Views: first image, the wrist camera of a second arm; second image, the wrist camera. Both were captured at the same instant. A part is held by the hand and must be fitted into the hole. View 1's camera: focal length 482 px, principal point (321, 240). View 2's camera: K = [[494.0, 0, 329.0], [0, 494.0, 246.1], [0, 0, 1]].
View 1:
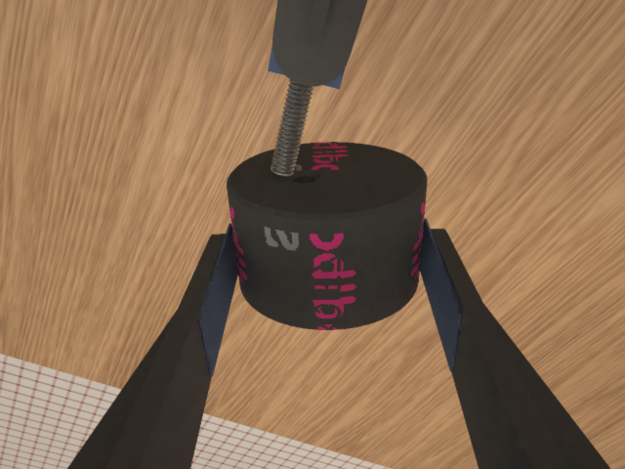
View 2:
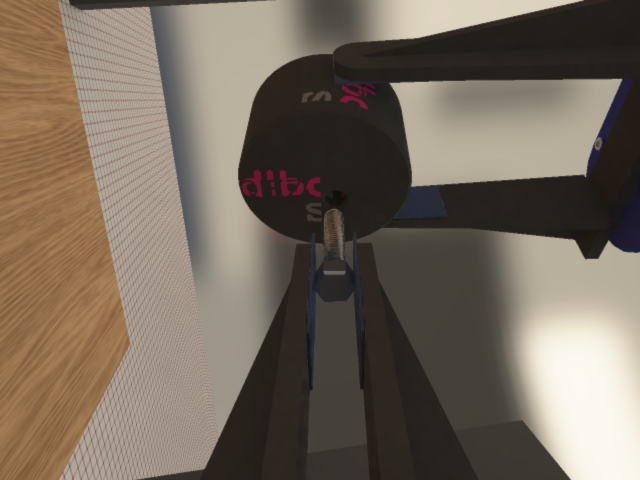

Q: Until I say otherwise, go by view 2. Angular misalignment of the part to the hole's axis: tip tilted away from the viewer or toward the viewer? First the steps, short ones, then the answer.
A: Tip at (333, 217)
30 mm back along its center line: (334, 271)
If it were straight, that would be at (333, 294)
The difference has a component of 19.6 px toward the viewer
At about 2.42 px/mm, that's 19.6 / 2.42 = 8.1 mm
Its back end leans asin(8.1 / 30) = 16° that way, so its tip points away from the viewer
Answer: away
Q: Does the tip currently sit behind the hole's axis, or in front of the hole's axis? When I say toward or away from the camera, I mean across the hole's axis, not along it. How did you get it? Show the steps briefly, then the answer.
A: View 2: tip at (333, 217), hole at (335, 200)
View 1: tip at (281, 171), hole at (304, 176)
Let g be the gap along the axis, d the offset away from view 2's camera, and s the offset to the right in view 2
s ≈ -0.5 mm
In view 2 it looks 5.0 mm out along the axis: 0.66 g + 0.75 d = 5.0
In view 1 it looks 1.5 mm out along the axis: 0.93 g + 0.02 d - 0.37 s = 1.5
Solving: g = 1.3 mm, d = 5.5 mm
Answer: behind
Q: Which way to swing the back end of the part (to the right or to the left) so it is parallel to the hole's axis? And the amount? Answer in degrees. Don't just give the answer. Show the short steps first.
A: Tip at (333, 217)
30 mm back along its center line: (334, 271)
If it were straight, that would be at (333, 294)
The difference has a component of 1.3 px to the right
At about 3.84 px/mm, that's 1.3 / 3.84 = 0.3 mm
Its back end leans asin(0.3 / 30) = 1° that way, so its tip points to the left
Answer: left, 1 degree
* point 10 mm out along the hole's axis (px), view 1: (302, 137)
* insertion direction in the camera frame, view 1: [0.03, 0.87, 0.49]
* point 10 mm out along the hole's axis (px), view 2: (335, 223)
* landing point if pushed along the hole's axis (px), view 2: (333, 214)
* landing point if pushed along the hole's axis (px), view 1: (282, 176)
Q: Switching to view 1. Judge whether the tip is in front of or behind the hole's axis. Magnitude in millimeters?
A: behind, 1.0 mm
